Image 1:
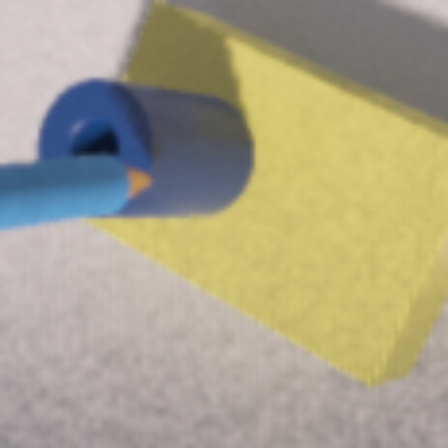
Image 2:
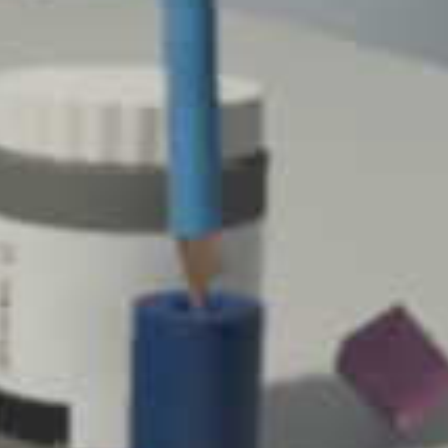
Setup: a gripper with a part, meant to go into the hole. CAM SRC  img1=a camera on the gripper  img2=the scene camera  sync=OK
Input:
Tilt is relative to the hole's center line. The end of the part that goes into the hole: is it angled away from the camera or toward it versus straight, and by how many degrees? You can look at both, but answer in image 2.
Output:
Away from the camera, 2°
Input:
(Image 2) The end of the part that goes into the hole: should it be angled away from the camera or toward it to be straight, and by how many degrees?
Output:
Toward the camera, 2°
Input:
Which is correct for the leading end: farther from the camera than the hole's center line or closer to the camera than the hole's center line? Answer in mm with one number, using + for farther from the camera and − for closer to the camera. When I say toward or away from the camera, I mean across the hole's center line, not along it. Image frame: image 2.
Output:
-13.8
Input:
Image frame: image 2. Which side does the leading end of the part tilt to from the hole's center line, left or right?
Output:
right
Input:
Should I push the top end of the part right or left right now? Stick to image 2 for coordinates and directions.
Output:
Right
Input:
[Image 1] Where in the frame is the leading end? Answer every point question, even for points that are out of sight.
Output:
(152, 178)
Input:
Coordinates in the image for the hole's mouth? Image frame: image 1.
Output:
(93, 148)
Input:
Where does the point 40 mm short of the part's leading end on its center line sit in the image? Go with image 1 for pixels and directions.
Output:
(7, 196)
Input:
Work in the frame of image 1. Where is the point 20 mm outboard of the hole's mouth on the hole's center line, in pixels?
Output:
(23, 143)
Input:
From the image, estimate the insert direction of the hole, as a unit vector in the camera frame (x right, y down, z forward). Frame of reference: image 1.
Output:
[0.55, -0.04, 0.83]
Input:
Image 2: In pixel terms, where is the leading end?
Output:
(199, 312)
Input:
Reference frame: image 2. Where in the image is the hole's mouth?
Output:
(198, 305)
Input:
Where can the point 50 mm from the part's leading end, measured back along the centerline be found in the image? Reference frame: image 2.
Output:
(189, 23)
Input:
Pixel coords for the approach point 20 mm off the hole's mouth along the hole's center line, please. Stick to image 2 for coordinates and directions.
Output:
(203, 194)
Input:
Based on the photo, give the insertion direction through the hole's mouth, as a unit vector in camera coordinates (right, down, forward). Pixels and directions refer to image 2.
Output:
[-0.03, 0.98, 0.19]
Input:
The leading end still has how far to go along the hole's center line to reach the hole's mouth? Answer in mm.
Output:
1.9 mm
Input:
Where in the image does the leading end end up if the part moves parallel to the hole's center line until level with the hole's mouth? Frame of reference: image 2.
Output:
(198, 323)
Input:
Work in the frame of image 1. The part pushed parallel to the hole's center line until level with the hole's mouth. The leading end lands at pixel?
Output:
(158, 178)
